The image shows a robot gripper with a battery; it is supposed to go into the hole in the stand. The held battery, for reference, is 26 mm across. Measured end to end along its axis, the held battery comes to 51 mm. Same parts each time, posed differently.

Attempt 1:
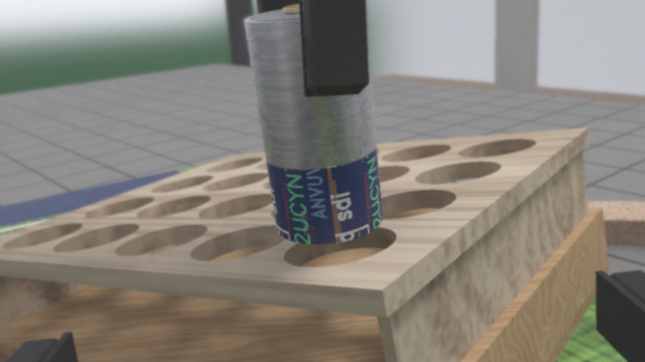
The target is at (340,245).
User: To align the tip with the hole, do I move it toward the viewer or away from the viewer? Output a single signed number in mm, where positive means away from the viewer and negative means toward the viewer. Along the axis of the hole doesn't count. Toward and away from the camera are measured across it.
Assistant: -1.6

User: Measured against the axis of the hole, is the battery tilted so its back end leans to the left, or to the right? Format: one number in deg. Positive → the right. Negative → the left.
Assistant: 4
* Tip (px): (329,221)
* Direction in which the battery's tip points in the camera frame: [0.10, 0.93, 0.35]

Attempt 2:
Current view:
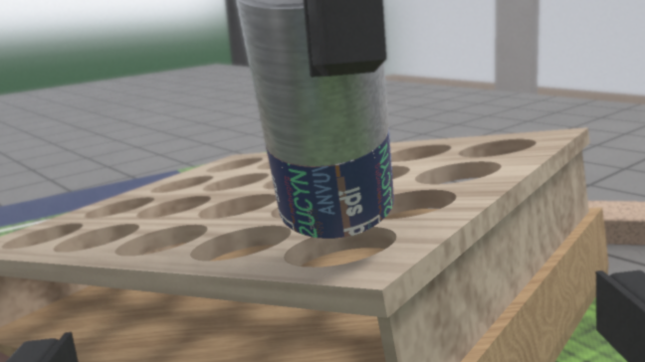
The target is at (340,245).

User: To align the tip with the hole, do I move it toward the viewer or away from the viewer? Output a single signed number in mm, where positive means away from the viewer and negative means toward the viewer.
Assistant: 9.5

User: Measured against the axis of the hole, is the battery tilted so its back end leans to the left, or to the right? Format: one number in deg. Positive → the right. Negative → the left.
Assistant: 3
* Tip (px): (336,202)
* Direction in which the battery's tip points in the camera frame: [0.10, 0.82, 0.57]

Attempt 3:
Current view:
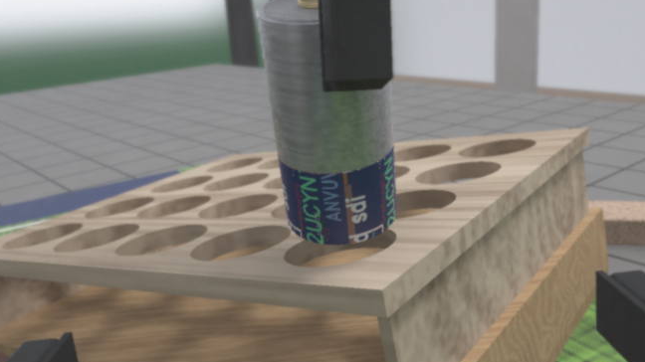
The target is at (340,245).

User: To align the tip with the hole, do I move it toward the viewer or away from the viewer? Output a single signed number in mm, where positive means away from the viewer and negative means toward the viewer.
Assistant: 2.0

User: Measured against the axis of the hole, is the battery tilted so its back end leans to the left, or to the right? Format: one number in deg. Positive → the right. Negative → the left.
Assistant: 5
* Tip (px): (342,214)
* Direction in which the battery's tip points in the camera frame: [0.08, 0.86, 0.50]

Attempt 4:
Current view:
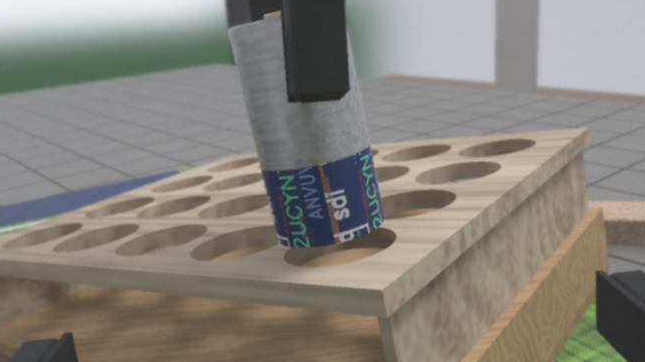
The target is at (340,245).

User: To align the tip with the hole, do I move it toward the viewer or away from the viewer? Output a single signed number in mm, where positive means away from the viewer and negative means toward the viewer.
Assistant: 1.6

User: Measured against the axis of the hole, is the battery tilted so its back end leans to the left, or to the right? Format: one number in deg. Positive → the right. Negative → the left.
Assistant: -1
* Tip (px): (331,228)
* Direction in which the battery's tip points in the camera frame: [0.20, 0.95, 0.23]

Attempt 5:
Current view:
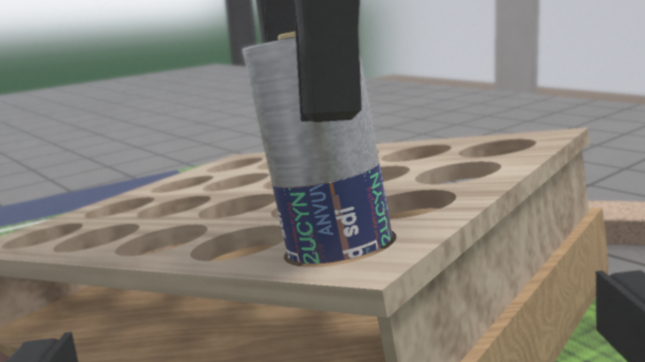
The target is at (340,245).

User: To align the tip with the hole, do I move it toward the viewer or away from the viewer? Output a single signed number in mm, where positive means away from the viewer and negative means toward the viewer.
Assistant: 0.0

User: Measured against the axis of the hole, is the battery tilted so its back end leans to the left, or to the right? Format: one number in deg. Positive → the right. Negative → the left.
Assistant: 0
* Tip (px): (340,244)
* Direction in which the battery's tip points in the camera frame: [0.19, 0.96, 0.21]

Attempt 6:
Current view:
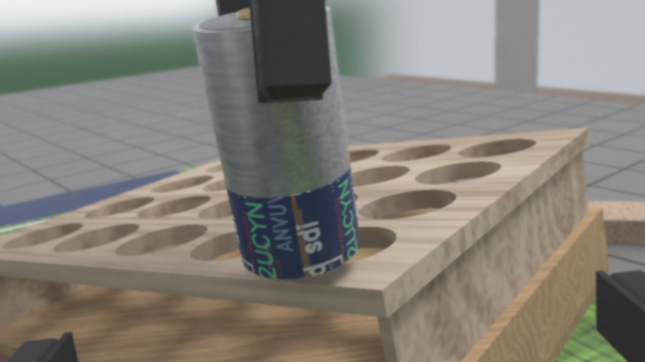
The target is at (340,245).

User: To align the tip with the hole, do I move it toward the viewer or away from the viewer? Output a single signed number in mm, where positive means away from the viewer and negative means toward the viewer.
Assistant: 15.2

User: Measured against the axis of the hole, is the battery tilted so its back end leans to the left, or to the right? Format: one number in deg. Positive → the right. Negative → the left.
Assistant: 2
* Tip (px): (301,248)
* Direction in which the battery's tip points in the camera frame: [0.12, 0.91, 0.39]

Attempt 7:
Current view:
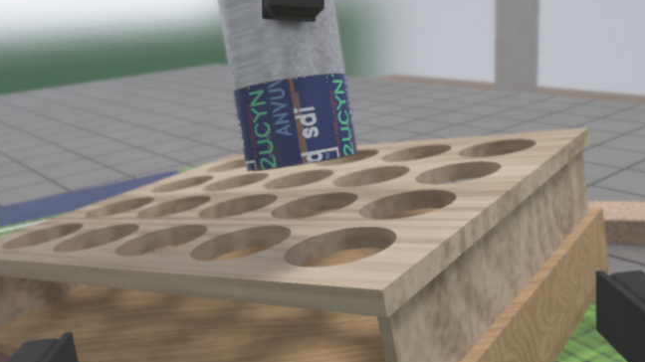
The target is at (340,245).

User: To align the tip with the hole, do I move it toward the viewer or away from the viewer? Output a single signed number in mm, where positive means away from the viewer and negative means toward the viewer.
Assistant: 2.1

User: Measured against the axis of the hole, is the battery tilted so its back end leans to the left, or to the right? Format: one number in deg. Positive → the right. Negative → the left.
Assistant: 2
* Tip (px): (302,163)
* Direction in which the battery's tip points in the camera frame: [0.16, 0.98, 0.08]

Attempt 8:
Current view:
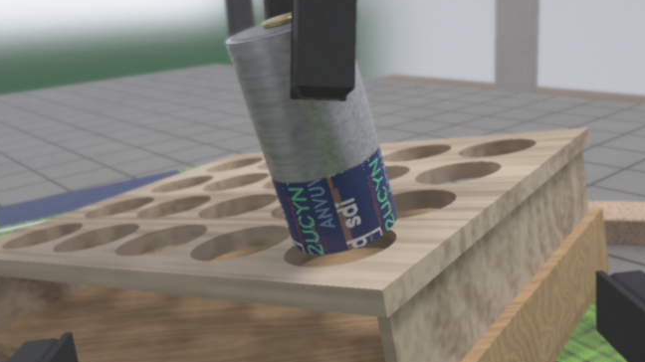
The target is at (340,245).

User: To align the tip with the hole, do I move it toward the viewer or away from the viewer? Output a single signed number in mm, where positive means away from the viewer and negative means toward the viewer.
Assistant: 0.5

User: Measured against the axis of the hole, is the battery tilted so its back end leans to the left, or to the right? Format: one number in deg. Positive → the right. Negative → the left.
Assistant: -5
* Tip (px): (345,227)
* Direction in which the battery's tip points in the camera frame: [0.26, 0.90, 0.36]
